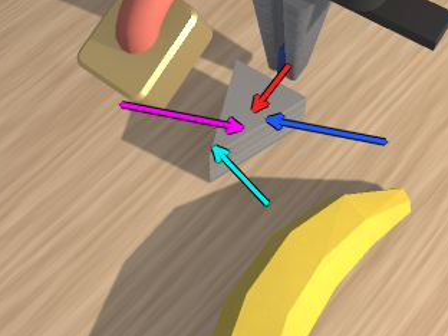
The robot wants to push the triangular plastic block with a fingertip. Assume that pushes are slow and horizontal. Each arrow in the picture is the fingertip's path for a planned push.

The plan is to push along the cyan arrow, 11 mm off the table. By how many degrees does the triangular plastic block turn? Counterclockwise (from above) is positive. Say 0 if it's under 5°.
-35
